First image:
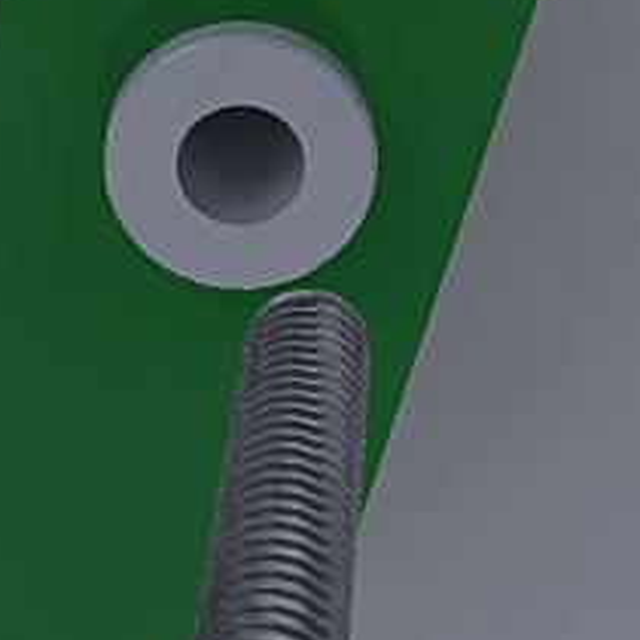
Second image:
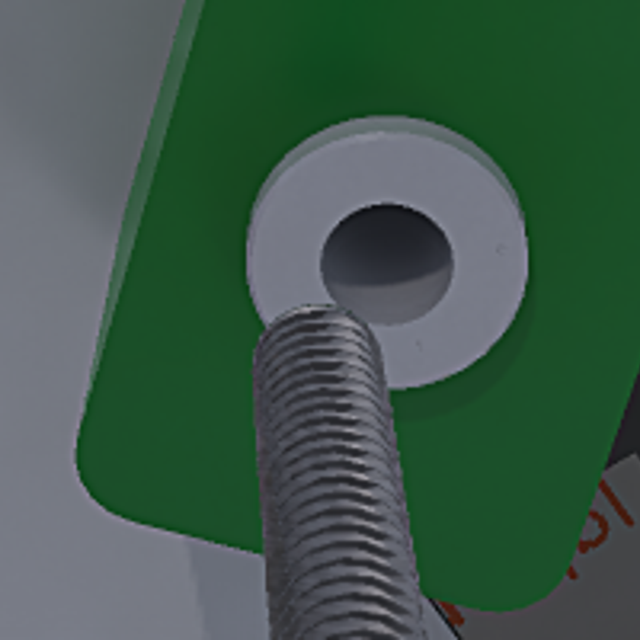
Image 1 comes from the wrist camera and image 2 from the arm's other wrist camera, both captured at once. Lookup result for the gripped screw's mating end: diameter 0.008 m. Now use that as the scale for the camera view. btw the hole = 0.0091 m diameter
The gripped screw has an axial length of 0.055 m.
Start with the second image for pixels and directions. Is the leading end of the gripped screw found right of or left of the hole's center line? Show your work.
Tip at [316, 359], hole at [387, 265]
Gap along the axis ≈ 20.0 mm
Pushed straight in, it lands at [322, 217]
Its miss has a component of 65.2 px left
Scale that way ≈ 14.81 px/mm
Offset = 65.2 / 14.81 = 4.4 mm
Final answer: Left

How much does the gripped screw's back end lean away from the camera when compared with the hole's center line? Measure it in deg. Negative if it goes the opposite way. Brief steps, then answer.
Tip at [316, 359]
20 mm back along its center line: [337, 539]
If it were straight, that would be at [308, 538]
The difference has a component of 0.9 px farther from the camera
At about 16.61 px/mm, that's 0.9 / 16.61 = 0.1 mm
Its back end leans asin(0.1 / 20) = 0° that way
Final answer: 0

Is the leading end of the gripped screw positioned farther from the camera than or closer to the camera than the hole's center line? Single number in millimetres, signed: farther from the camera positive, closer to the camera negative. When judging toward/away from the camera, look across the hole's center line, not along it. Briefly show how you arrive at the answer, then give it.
The second image: tip at [316, 359], hole at [387, 265]
The first image: tip at [308, 342], hole at [240, 165]
Let g be the gap along the axis, d the offset away from the second image's camera, and s the offset to the right in the second image
s ≈ -4.4 mm
In the second image it looks 5.6 mm out along the axis: 0.44 g + 0.9 d + 0.02 s = 5.6
In the first image it looks 11.0 mm out along the axis: 0.39 g - 0.92 d - 0.01 s = 11.0
Solving: g = 20.0 mm, d = -3.4 mm
Final answer: -3.4

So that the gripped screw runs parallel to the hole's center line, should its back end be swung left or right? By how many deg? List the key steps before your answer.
Tip at [316, 359]
20 mm back along its center line: [337, 539]
If it were straight, that would be at [308, 538]
The difference has a component of 28.8 px right
At about 18.75 px/mm, that's 28.8 / 18.75 = 1.5 mm
Its back end leans asin(1.5 / 20) = 4° that way, so its tip points left
Final answer: 4 degrees left

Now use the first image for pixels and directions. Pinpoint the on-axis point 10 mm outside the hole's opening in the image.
[240, 224]

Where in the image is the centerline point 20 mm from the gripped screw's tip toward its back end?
[288, 503]

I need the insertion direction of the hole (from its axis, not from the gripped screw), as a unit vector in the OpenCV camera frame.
[0.00, -0.27, 0.96]

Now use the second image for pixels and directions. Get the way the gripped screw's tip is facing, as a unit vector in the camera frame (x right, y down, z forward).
[-0.08, -0.28, 0.96]

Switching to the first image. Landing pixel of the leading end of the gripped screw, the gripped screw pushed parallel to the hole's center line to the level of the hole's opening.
[302, 212]

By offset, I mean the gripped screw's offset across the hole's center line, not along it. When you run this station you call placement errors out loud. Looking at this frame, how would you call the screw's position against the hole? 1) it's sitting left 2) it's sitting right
2
